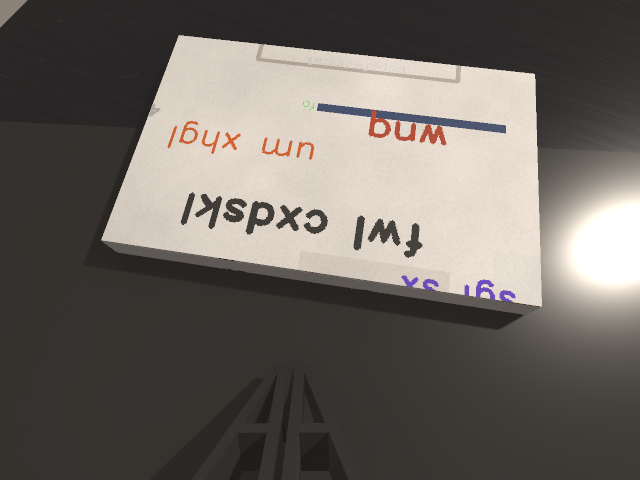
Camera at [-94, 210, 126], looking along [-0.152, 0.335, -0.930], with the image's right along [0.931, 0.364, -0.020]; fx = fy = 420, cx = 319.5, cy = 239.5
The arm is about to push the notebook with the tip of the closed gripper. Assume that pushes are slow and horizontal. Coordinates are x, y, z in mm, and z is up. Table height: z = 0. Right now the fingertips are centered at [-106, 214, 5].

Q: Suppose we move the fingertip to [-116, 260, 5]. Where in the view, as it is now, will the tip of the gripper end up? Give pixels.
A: [320, 219]

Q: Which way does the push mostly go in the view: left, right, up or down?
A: up

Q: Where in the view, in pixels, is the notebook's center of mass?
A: [333, 160]

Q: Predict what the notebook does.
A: It slides along with almost no turn.
